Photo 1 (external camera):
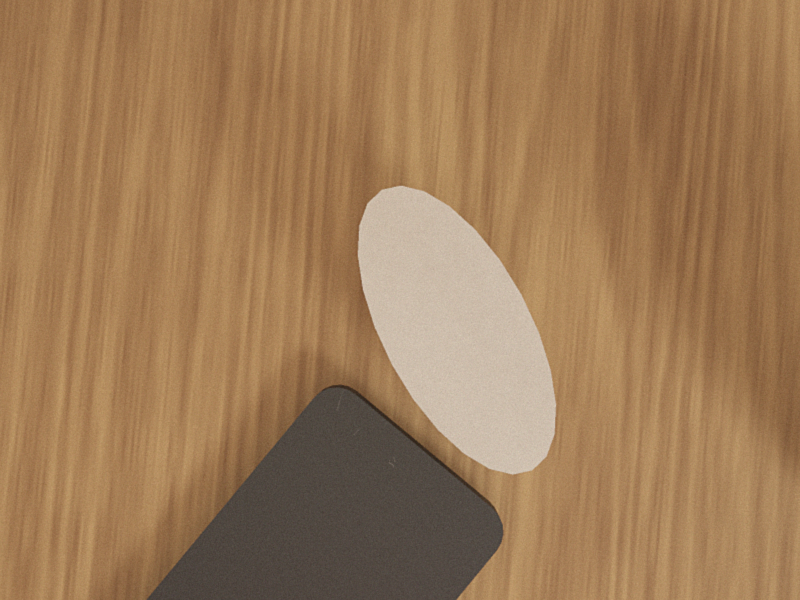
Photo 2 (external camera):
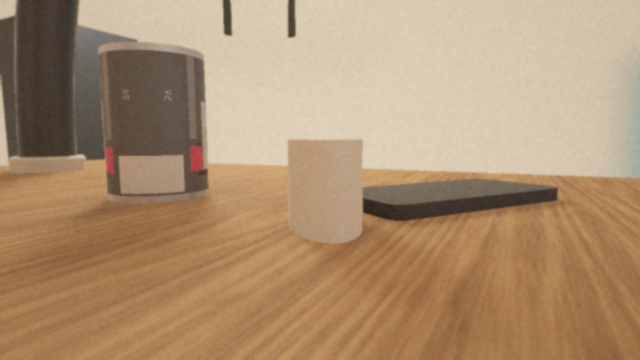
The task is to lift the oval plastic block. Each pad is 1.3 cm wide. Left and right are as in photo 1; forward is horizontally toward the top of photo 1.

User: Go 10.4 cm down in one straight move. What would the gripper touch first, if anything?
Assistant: Nothing
